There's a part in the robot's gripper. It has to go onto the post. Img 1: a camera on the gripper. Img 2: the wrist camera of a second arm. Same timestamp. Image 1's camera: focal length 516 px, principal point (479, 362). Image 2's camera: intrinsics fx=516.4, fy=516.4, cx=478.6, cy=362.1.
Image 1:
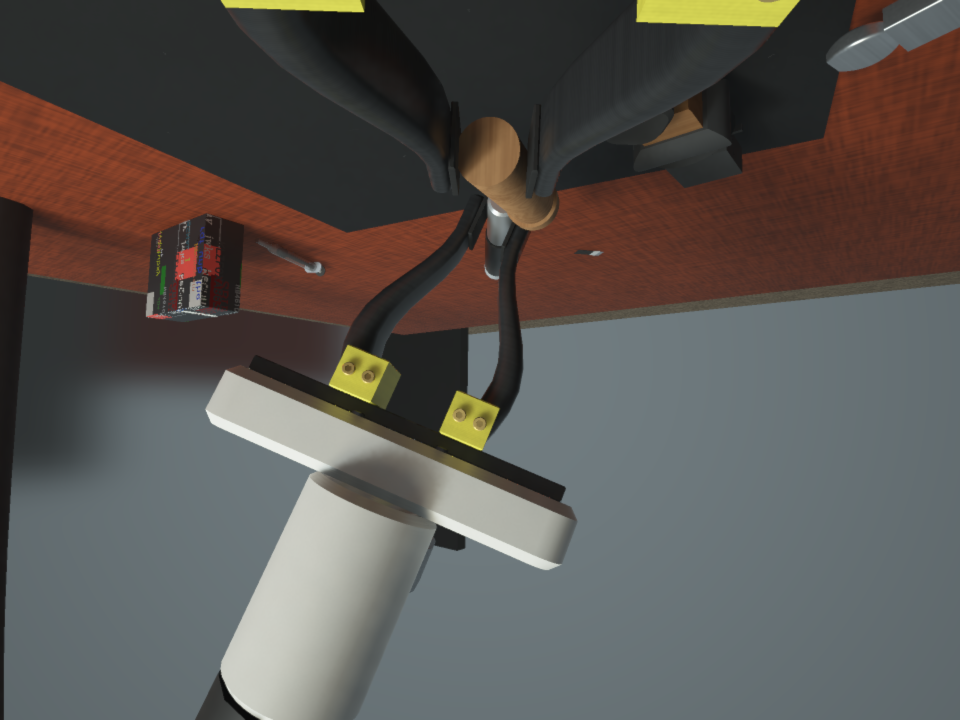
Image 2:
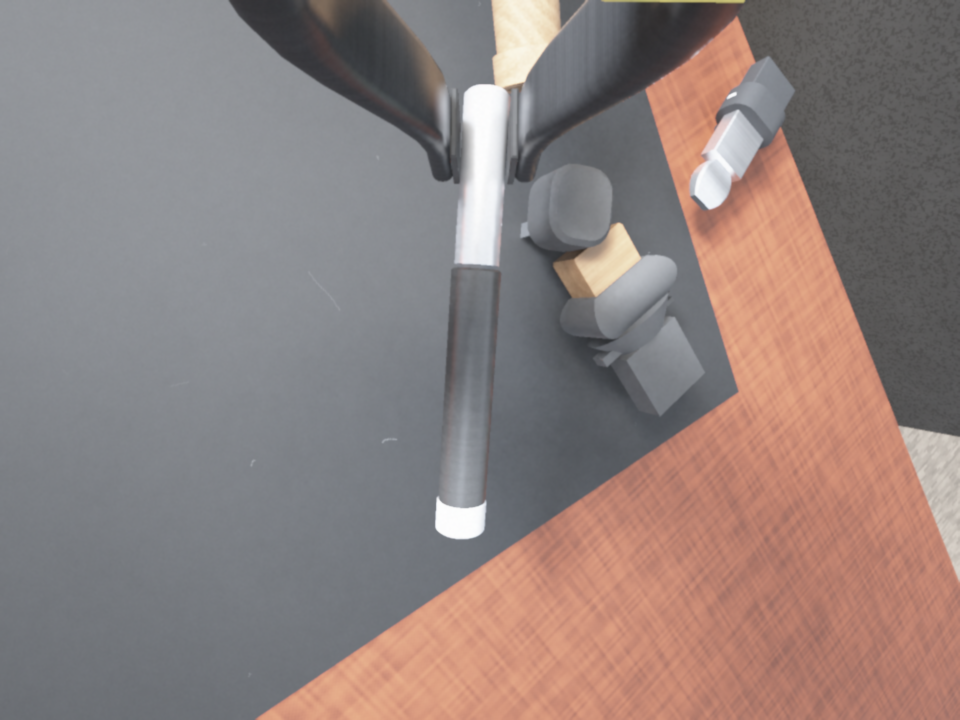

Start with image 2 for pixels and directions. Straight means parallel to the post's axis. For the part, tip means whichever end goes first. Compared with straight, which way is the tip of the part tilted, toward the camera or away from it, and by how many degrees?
Away from the camera, 14°
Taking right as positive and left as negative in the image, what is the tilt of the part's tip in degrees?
11°
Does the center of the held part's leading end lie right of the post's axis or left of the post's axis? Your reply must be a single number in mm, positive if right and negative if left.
12
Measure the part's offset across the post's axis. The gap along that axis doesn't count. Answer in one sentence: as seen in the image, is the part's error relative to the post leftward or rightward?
Its error is rightward.
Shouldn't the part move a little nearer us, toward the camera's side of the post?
Yes
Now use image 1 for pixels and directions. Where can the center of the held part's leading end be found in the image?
(534, 204)
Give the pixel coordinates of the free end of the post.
(503, 200)
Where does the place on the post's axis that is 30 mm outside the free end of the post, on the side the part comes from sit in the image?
(506, 169)
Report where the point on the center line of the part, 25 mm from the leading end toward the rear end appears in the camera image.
(521, 190)
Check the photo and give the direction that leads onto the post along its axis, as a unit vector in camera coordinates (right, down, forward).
[0.01, 0.03, 1.00]
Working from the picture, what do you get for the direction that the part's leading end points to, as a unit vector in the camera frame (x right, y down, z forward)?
[0.27, -0.10, 0.96]
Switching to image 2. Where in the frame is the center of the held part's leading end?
(532, 86)
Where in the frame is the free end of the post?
(487, 92)
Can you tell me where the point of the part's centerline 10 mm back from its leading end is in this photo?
(528, 44)
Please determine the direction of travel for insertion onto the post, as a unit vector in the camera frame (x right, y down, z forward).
[-0.07, 0.99, 0.13]
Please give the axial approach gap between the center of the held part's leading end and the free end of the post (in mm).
3
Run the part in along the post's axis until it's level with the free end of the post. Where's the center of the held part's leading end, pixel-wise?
(531, 98)
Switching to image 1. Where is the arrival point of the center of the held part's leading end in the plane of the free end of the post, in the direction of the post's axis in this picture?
(533, 207)
